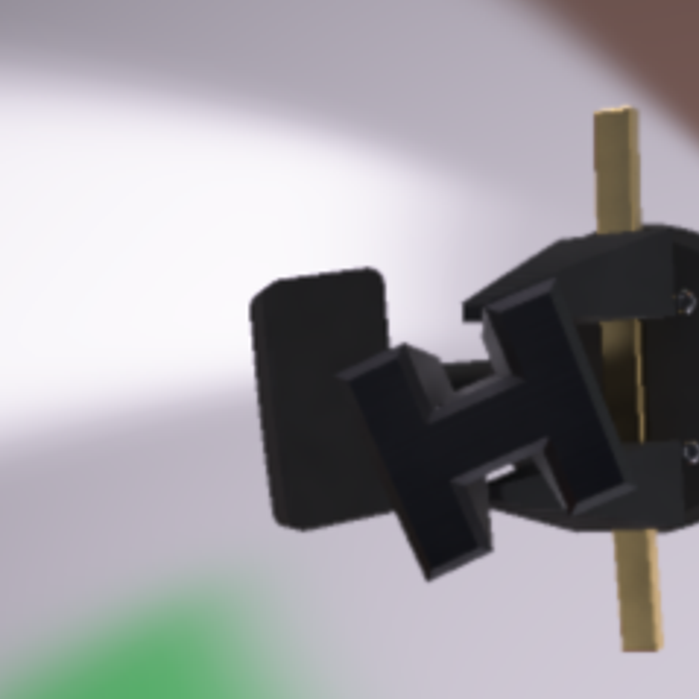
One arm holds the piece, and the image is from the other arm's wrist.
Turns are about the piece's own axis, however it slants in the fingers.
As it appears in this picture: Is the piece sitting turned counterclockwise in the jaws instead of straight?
yes
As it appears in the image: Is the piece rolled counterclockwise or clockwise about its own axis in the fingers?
counterclockwise
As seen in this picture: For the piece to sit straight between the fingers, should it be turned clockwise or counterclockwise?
clockwise
